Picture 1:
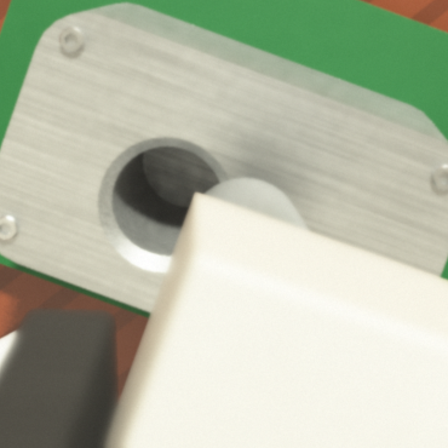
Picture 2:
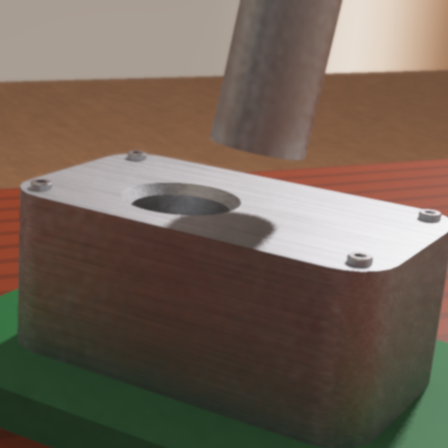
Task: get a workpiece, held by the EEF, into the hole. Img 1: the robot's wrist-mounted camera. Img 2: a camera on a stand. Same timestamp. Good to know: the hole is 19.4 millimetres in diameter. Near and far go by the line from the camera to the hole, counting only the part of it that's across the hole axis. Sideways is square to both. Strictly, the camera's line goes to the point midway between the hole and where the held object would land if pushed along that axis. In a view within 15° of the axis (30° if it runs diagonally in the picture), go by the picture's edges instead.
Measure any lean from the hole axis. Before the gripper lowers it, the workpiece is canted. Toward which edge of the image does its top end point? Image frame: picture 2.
Right

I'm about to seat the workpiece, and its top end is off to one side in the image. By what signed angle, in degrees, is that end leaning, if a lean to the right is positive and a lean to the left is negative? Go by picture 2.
8°

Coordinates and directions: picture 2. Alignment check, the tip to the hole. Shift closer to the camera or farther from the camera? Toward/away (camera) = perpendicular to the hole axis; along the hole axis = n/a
farther

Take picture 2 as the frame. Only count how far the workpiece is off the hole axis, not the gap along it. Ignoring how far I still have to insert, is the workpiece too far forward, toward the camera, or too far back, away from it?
It's too far forward.

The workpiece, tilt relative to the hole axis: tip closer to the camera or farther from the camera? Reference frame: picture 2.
closer

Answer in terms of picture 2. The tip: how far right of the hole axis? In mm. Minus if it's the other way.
13.7

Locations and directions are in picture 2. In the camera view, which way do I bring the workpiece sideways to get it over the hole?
To the left

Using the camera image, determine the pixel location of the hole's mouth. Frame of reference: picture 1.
(165, 204)

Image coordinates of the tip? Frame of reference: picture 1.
(243, 236)

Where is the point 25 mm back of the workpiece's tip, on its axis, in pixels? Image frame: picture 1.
(254, 279)

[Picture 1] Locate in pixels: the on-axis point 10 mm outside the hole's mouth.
(155, 223)

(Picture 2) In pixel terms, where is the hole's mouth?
(181, 198)

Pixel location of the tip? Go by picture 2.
(257, 148)

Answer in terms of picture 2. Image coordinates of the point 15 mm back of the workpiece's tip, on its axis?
(275, 68)

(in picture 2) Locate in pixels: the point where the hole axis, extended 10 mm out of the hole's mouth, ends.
(184, 147)

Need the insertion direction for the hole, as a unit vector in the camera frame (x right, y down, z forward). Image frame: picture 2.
[-0.05, 0.94, 0.33]

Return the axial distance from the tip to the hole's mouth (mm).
11.7

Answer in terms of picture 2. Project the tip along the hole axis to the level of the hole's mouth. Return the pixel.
(251, 208)

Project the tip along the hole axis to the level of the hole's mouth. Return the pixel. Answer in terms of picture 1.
(248, 213)

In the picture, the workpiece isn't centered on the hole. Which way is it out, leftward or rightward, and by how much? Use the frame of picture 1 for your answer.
Rightward, 13.7 mm

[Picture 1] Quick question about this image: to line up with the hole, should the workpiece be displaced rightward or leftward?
It should be displaced leftward.
